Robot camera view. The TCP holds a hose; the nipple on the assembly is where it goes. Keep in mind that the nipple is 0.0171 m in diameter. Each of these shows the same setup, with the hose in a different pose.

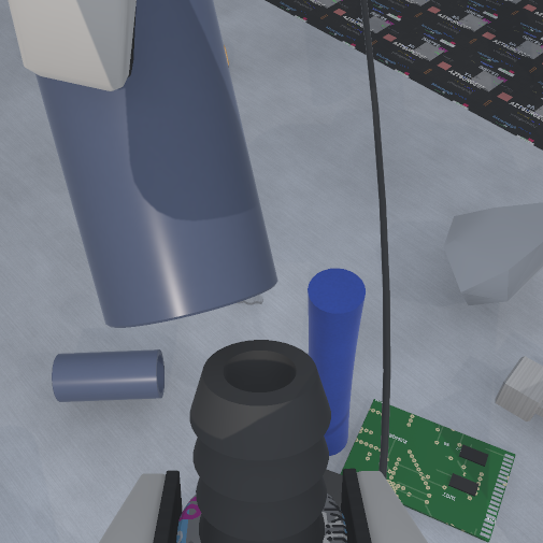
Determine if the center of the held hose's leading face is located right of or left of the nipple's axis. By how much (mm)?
7.6 mm left
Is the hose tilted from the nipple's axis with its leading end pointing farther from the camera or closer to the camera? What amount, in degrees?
21 degrees closer
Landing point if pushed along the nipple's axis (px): (194, 333)
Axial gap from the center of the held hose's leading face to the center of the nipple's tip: 4.4 mm

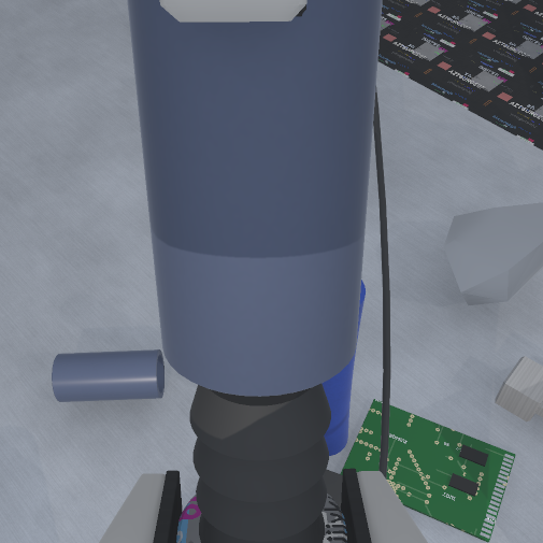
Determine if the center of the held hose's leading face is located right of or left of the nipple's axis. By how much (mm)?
0.0 mm
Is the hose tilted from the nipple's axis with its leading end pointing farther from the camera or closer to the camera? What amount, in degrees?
0 degrees
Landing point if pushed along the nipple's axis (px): (259, 370)
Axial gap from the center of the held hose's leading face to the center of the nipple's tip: 4.2 mm

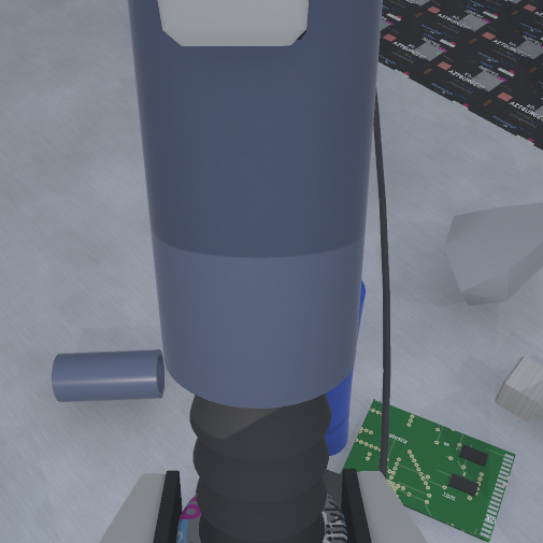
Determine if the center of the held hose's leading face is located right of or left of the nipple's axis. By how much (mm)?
0.0 mm
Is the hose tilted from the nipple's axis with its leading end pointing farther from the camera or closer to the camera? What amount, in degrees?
0 degrees
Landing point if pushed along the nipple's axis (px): (259, 370)
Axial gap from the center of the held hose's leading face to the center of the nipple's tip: 2.7 mm

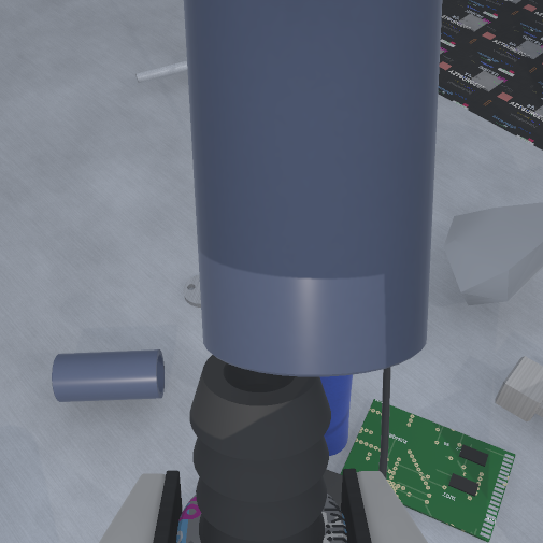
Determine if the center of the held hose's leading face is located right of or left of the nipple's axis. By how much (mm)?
5.7 mm right
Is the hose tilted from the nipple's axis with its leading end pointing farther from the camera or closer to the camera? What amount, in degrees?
14 degrees closer
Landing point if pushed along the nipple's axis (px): (310, 413)
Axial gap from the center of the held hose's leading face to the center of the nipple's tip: 9.5 mm

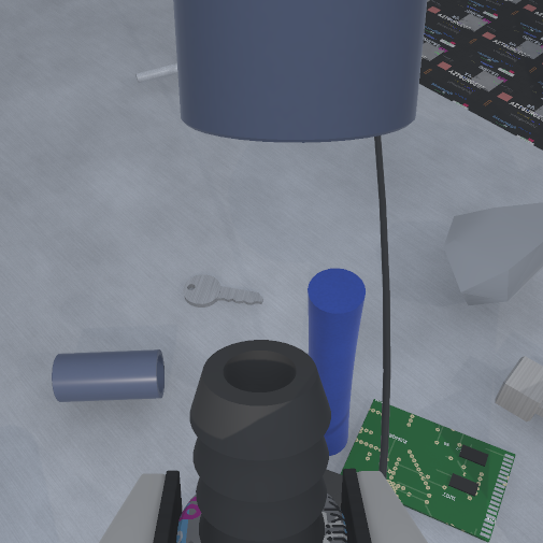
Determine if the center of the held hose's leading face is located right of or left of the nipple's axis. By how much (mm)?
3.8 mm right
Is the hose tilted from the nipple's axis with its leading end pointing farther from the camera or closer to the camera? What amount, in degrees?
3 degrees closer
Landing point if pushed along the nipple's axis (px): (292, 370)
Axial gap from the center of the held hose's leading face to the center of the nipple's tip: 29.0 mm

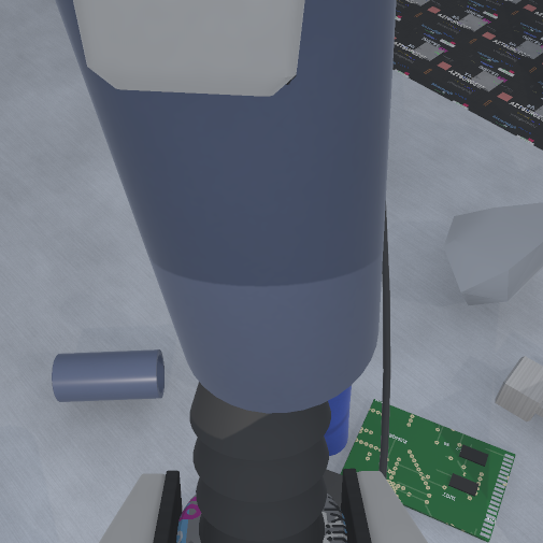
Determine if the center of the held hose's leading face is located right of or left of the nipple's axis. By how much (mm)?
2.2 mm right
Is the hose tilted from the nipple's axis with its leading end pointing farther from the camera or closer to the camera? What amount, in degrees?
23 degrees farther
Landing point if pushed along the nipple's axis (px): (279, 372)
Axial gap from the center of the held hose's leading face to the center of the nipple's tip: 6.0 mm

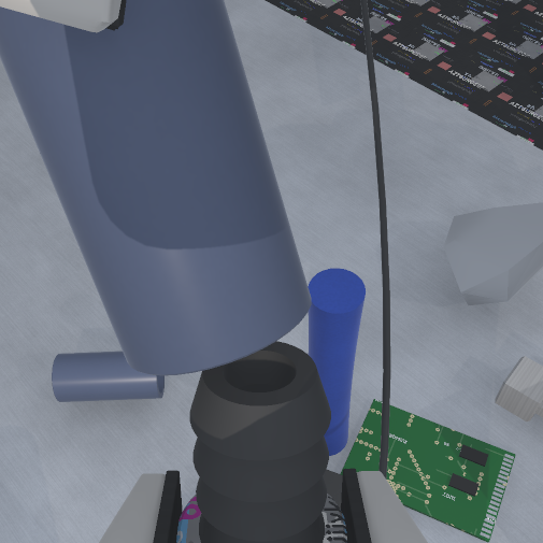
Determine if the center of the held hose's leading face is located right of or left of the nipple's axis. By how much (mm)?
4.5 mm left
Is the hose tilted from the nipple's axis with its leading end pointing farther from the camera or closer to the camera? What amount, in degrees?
10 degrees closer
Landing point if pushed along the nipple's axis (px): (221, 367)
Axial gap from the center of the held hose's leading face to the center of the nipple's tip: 5.6 mm

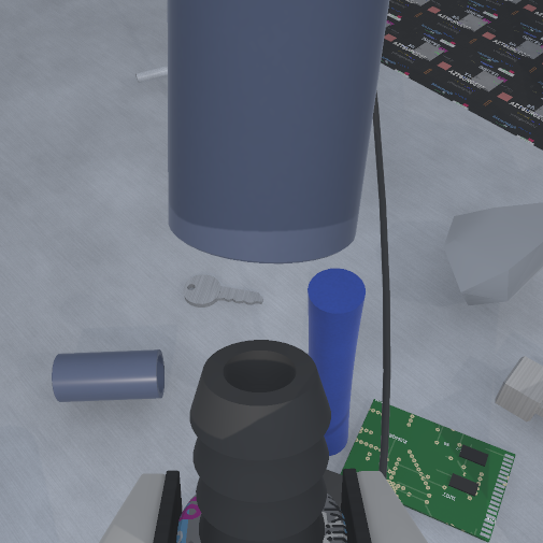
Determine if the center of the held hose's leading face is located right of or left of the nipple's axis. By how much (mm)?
0.5 mm right
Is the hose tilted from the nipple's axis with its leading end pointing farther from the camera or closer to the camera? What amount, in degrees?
1 degree closer
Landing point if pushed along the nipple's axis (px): (263, 330)
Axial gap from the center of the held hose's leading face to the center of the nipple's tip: 14.3 mm
